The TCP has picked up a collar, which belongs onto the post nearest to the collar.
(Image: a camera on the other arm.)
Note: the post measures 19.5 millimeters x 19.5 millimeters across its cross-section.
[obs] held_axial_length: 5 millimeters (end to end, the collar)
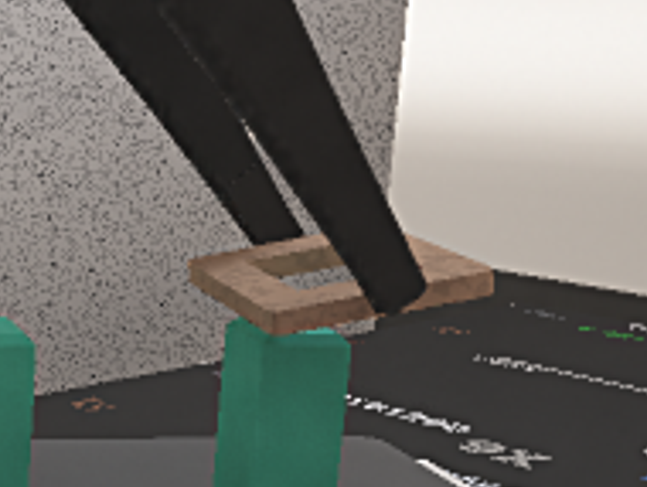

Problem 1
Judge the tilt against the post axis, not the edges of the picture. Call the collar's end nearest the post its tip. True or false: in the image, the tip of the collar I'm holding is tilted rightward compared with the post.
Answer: True

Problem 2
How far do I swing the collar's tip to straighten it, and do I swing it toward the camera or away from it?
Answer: 7°, toward the camera

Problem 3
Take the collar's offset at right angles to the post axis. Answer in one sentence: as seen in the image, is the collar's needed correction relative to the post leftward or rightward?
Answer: Its needed correction is leftward.

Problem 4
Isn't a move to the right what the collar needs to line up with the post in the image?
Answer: No

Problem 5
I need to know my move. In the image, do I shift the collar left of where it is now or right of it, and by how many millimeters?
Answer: Left of it, 8.2 mm
